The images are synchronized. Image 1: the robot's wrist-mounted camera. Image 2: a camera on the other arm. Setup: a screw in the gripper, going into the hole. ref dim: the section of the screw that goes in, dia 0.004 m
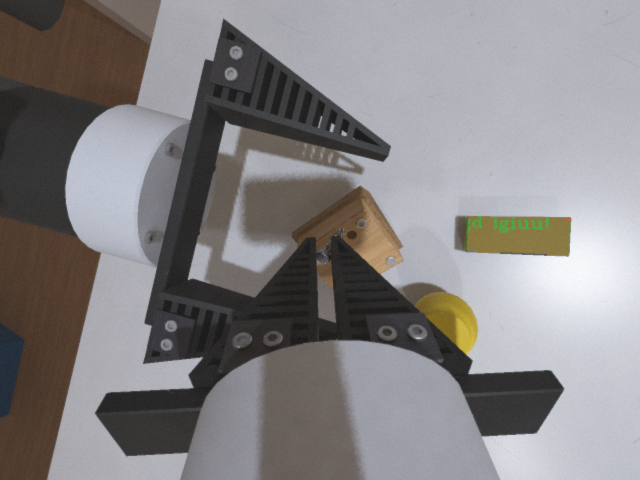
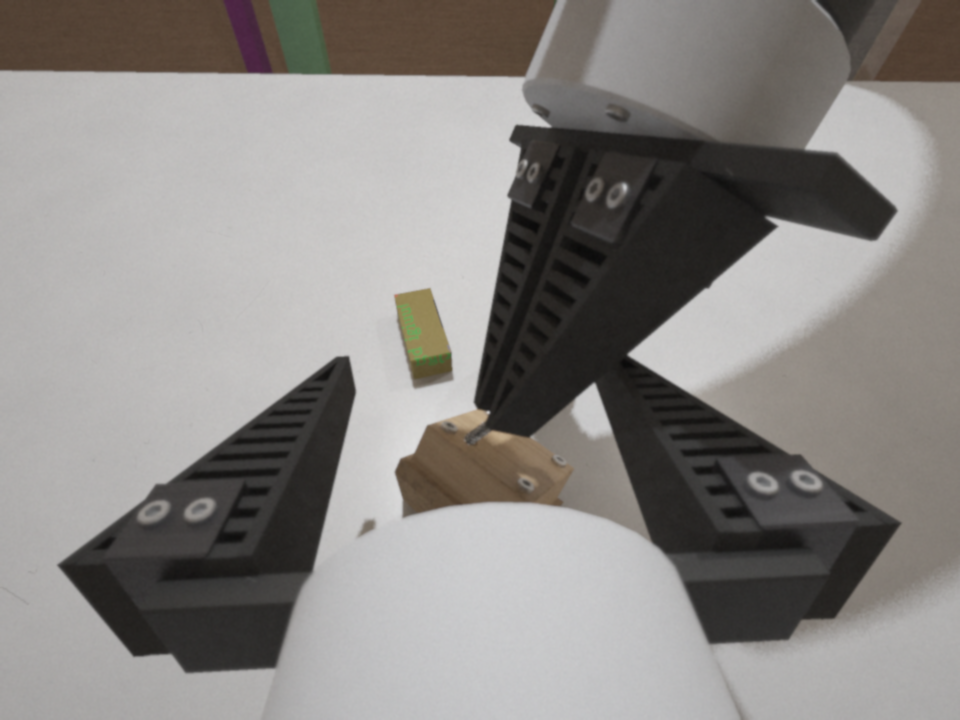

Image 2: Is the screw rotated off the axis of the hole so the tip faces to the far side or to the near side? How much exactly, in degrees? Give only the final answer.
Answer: far side, 21 degrees

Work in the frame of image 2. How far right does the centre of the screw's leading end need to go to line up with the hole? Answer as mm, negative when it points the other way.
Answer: 0.8

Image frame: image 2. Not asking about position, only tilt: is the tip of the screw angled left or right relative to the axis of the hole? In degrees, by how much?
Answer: left, 20 degrees

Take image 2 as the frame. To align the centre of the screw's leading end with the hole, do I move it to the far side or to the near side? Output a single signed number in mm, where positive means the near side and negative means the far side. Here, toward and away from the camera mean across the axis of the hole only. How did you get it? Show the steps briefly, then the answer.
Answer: Image 2: tip at [468, 439], hole at [470, 441]
Image 1: tip at [341, 231], hole at [351, 235]
Let g be the gap along the axis, d the offset away from image 2's camera, and s the offset to the right in image 2
s ≈ -0.8 mm
In image 2 it looks 0.0 mm out along the axis: 0.89 g + 0.45 d = 0.0
In image 1 it looks -4.5 mm across the axis (right is positive): 0.71 d - 0.7 s = -4.5
Solving: g = 3.6 mm, d = -7.1 mm
Final answer: -7.1
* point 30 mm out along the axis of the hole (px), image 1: [358, 269]
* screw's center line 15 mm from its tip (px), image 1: [329, 248]
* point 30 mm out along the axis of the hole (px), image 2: [508, 366]
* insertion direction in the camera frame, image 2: [-0.41, 0.86, 0.30]
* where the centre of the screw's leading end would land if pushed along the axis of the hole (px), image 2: [464, 449]
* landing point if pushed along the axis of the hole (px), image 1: [341, 227]
